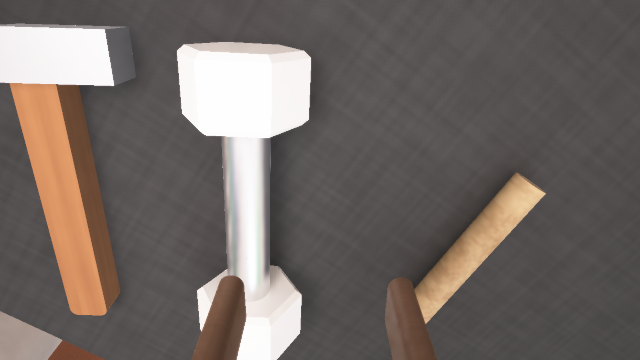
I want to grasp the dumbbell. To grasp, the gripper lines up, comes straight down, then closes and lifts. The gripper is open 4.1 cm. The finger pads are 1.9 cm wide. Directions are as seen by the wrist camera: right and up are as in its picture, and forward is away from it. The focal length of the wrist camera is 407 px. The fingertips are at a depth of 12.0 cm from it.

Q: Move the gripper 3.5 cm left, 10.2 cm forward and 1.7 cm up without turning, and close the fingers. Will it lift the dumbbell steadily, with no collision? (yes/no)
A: yes

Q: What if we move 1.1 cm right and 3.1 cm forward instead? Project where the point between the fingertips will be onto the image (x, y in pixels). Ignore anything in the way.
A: (347, 274)
